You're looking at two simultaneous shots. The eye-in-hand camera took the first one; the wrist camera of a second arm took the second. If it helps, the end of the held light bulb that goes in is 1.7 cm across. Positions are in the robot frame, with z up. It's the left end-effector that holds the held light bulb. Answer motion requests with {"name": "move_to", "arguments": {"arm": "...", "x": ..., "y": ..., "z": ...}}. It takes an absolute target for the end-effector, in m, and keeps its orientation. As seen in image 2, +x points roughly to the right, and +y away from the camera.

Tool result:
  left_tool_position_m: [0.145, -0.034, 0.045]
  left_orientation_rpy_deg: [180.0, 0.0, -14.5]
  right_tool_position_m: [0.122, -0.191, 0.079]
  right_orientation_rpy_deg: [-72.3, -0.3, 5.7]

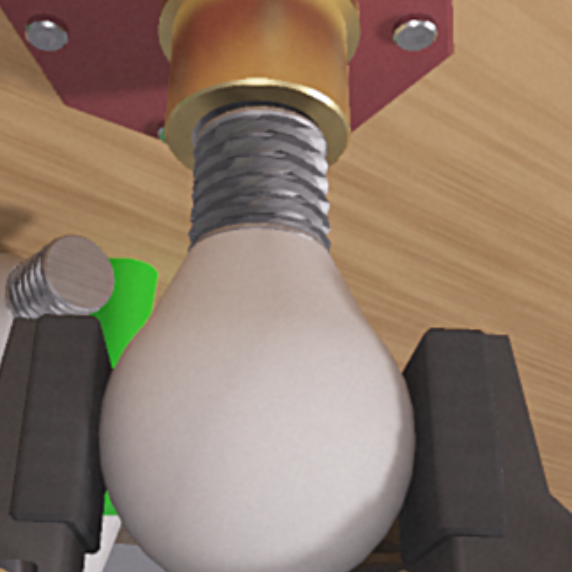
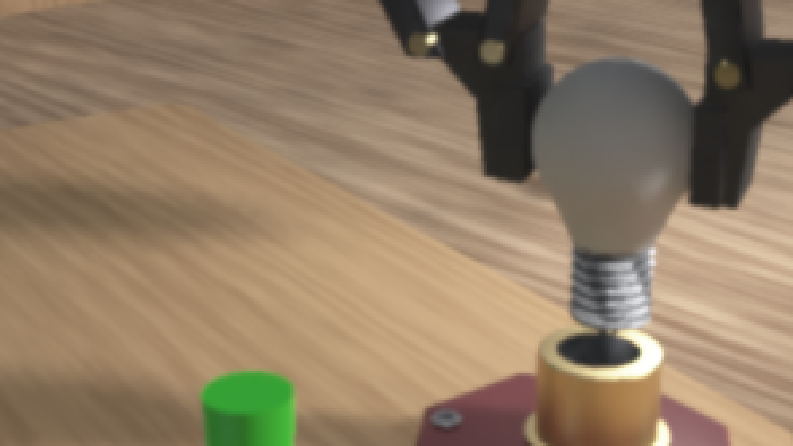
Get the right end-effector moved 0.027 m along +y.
{"name": "move_to", "arguments": {"arm": "right", "x": 0.122, "y": -0.164, "z": 0.079}}
